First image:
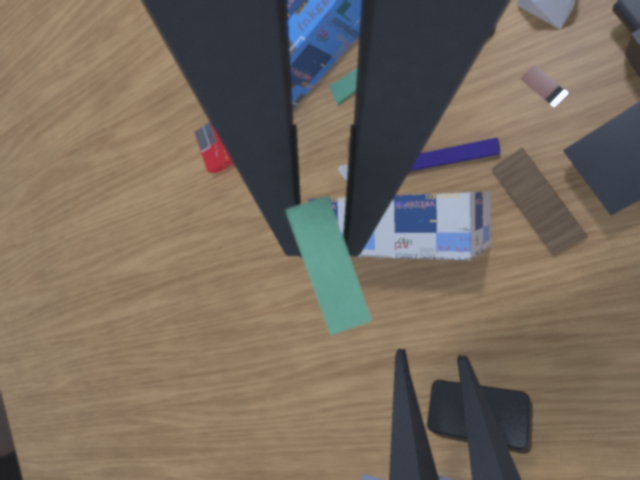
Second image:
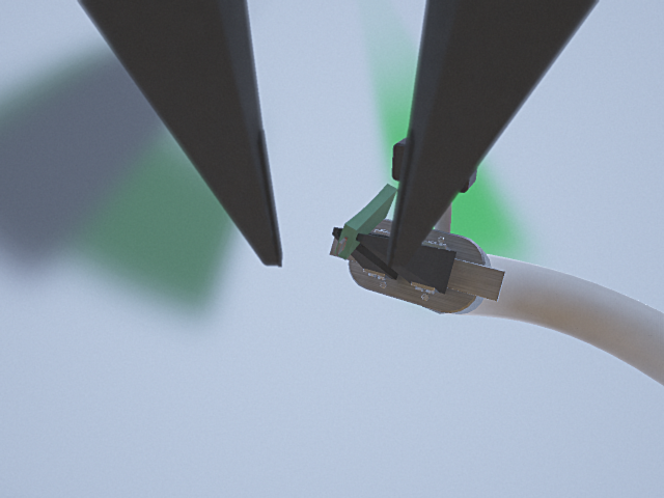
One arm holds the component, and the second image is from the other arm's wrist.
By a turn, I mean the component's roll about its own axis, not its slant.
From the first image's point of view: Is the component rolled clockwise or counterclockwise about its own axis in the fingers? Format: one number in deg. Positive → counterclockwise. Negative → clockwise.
19
